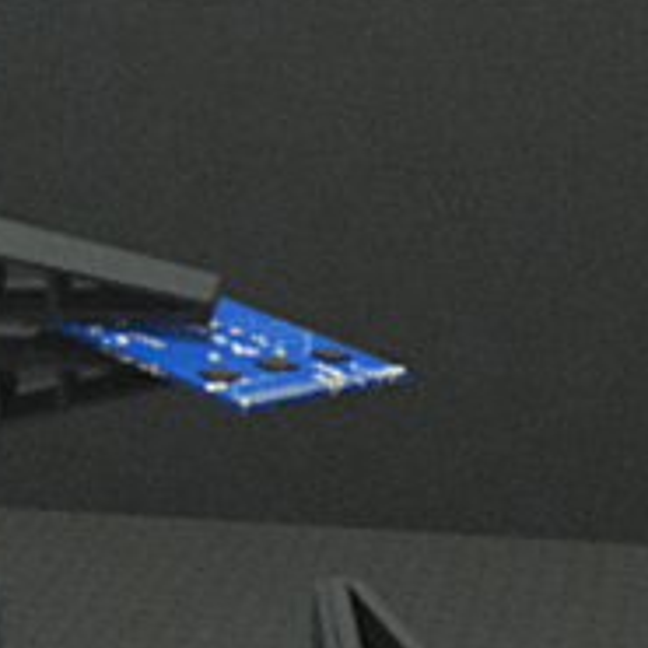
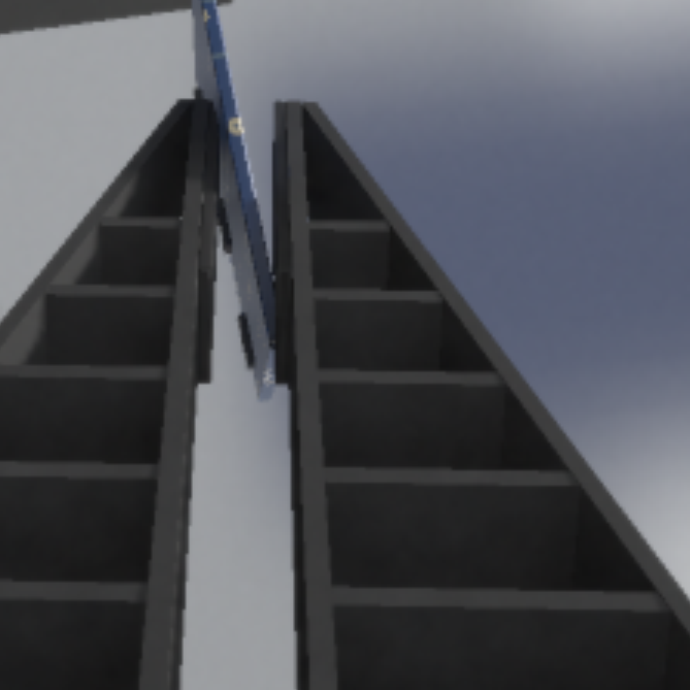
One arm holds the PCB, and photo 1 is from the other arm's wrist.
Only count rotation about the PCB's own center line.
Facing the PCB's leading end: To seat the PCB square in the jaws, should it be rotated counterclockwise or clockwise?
Counterclockwise

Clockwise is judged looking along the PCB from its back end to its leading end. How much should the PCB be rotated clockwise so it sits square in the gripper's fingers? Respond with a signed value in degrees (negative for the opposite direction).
+12

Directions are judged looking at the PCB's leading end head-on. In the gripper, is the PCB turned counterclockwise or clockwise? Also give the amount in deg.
Clockwise, 12°
